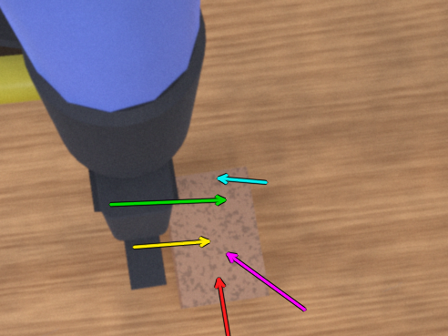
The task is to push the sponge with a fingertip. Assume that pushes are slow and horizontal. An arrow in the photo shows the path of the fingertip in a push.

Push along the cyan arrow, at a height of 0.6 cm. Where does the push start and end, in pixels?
From (265, 182) to (219, 178)

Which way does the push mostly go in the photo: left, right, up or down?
left

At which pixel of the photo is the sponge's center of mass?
(212, 239)

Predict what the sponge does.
It slides, and turns counterclockwise by about 20° (seen from above).
